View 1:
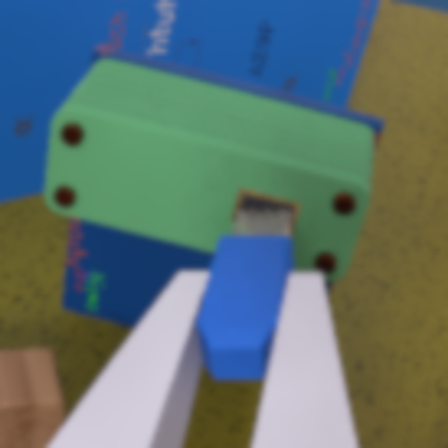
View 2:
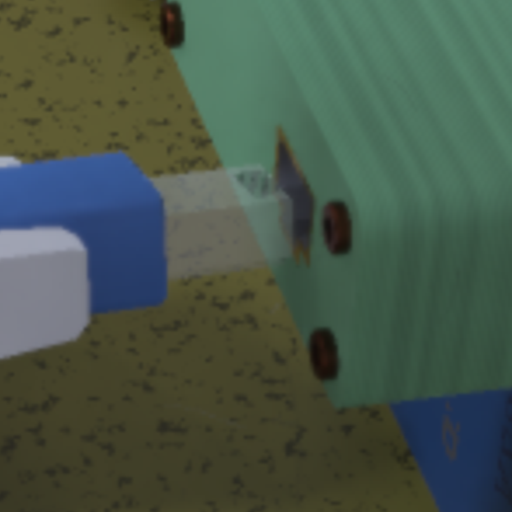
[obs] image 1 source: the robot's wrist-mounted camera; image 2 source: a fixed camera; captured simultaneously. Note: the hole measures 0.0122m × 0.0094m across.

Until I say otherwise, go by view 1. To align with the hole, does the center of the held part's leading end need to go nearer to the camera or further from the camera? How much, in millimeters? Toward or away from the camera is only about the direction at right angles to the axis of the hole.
1.6 mm nearer

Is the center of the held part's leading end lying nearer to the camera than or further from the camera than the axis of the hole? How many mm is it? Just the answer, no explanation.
1.6 mm further

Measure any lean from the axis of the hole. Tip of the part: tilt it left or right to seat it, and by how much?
Right by 2°

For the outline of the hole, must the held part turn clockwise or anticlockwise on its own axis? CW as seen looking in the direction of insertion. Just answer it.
Clockwise

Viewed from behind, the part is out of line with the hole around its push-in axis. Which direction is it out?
Counterclockwise
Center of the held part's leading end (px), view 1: (264, 222)
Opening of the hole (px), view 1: (265, 212)
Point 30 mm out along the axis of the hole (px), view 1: (245, 288)
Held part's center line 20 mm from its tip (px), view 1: (254, 272)
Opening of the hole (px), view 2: (293, 194)
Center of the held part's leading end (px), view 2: (278, 209)
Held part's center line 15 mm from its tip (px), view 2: (146, 227)
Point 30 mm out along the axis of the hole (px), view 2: (25, 224)
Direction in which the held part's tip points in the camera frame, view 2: [0.96, -0.11, 0.25]
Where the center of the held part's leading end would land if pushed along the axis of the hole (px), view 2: (293, 208)
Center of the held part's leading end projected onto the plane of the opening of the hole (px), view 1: (265, 218)
